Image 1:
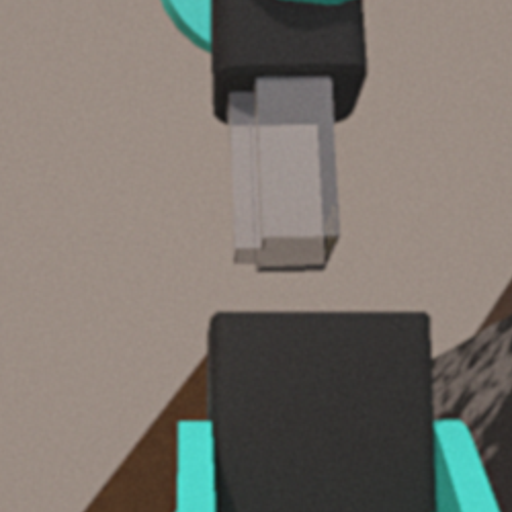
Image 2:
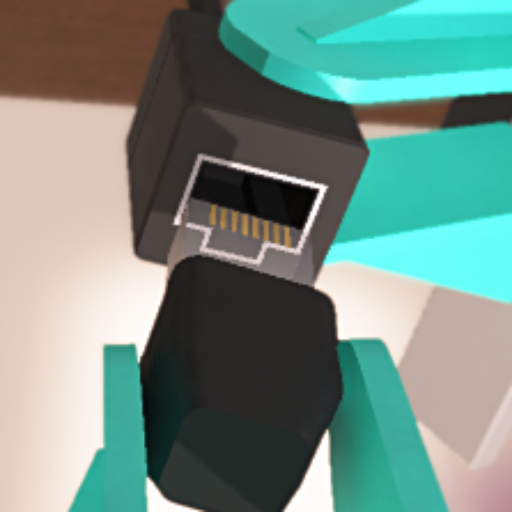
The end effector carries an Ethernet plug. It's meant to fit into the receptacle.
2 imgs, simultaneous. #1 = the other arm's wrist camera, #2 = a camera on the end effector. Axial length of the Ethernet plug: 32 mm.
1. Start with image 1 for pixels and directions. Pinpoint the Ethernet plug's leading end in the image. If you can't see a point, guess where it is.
(295, 256)
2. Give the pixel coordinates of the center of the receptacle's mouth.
(311, 321)
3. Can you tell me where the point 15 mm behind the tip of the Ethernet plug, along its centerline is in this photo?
(288, 100)
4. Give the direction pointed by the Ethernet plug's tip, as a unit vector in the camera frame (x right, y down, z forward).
[0.03, 0.96, -0.27]
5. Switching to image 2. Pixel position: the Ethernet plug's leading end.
(238, 243)
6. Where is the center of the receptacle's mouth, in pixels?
(249, 204)
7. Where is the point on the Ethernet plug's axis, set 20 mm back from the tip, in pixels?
(235, 370)
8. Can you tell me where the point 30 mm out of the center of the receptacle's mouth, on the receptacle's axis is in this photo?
(292, 396)
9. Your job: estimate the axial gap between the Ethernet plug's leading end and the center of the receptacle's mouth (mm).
6.0
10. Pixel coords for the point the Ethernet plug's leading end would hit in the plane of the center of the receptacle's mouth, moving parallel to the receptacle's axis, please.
(232, 211)
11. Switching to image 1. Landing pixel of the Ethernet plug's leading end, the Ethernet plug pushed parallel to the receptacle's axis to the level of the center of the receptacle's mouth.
(296, 323)
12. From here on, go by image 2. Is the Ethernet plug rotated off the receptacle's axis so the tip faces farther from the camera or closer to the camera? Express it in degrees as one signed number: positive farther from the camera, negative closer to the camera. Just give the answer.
2
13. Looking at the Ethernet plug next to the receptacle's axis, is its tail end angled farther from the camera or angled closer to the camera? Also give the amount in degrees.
2° closer
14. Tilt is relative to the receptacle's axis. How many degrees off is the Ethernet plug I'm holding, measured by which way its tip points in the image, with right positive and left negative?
6°
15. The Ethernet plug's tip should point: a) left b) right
a
